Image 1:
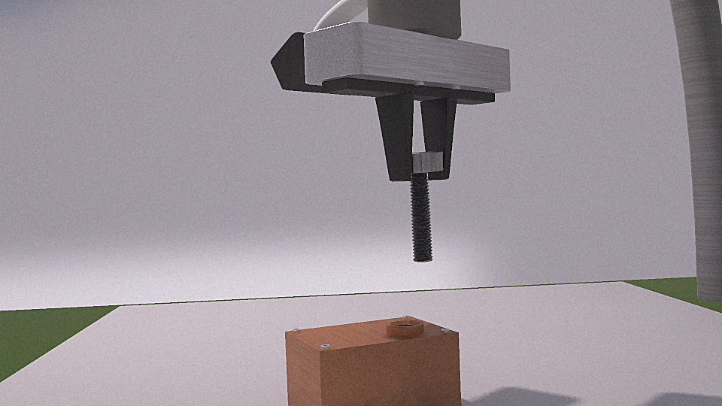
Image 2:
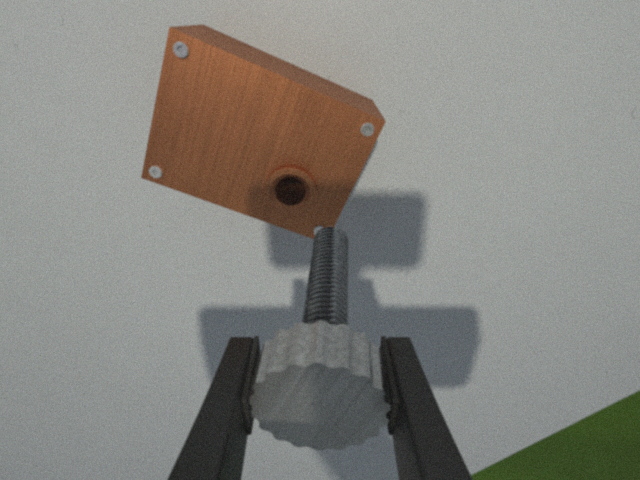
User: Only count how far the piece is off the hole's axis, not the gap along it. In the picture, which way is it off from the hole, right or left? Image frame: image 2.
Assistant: right
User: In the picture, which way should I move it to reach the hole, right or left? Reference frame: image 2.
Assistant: left
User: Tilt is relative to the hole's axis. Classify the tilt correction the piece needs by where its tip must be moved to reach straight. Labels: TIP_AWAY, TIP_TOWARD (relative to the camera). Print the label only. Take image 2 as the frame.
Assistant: TIP_AWAY
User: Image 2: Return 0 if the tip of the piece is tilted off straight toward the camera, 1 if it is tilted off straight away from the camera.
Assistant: 0
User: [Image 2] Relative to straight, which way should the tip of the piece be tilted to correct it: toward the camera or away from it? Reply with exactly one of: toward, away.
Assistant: away
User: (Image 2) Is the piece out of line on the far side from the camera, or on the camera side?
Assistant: On the far side from the camera, 1.0 mm.
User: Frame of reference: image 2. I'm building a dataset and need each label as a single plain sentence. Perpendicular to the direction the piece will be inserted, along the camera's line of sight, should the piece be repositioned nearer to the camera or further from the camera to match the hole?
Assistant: It should be repositioned nearer to the camera.
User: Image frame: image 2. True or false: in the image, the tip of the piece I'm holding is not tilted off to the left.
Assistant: True
